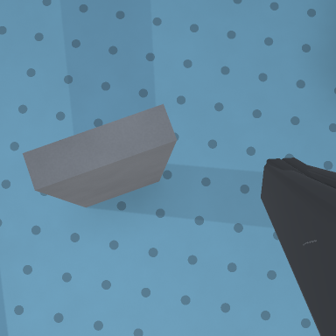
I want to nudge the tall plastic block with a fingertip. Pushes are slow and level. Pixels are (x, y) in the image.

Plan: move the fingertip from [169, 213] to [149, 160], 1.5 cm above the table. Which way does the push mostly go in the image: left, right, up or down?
up

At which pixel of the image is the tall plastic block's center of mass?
[112, 171]

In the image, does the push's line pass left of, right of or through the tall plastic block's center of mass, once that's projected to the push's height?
Right of it

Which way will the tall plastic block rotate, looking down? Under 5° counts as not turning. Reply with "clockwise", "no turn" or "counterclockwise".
counterclockwise
